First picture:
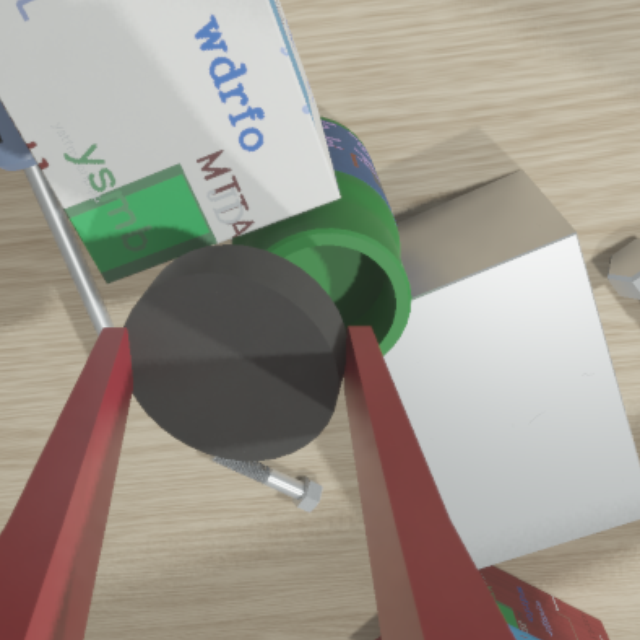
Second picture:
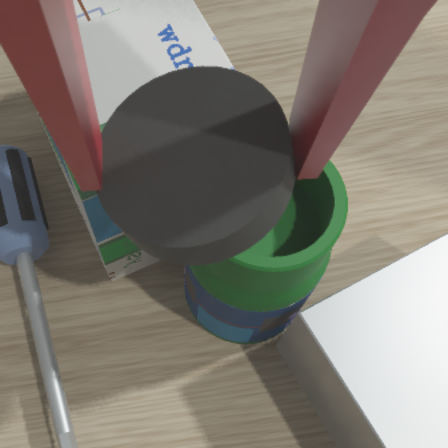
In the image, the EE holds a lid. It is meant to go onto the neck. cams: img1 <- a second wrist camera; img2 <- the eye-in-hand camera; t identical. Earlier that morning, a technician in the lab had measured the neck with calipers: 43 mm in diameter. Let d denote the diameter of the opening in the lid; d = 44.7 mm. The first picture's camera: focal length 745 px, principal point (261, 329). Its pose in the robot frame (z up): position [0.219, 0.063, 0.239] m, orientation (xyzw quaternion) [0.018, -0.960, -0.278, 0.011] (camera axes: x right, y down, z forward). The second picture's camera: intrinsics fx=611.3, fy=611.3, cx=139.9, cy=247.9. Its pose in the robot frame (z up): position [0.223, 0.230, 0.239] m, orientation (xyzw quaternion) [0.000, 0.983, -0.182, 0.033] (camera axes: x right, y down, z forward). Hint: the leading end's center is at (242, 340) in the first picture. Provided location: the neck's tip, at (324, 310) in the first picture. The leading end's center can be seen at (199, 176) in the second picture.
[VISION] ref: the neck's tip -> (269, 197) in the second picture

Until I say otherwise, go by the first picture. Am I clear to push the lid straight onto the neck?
Not yet. Tilt the lid's back end 14° right, pivoting on its leading end. Move the lid 19.7 mm right and 1.9 mm to the far side. Then push it straight on.
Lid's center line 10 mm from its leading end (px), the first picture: (230, 365)
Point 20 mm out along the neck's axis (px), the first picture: (331, 356)
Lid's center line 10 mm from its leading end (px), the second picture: (190, 158)
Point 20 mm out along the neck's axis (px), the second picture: (280, 162)
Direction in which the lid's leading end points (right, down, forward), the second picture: [0.31, 0.33, 0.89]
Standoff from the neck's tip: 14.0 mm
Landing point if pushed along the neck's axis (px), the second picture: (198, 200)
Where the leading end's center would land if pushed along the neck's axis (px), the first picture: (243, 309)
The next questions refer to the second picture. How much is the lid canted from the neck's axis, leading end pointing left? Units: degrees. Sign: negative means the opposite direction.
-14
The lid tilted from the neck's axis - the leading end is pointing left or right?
Right
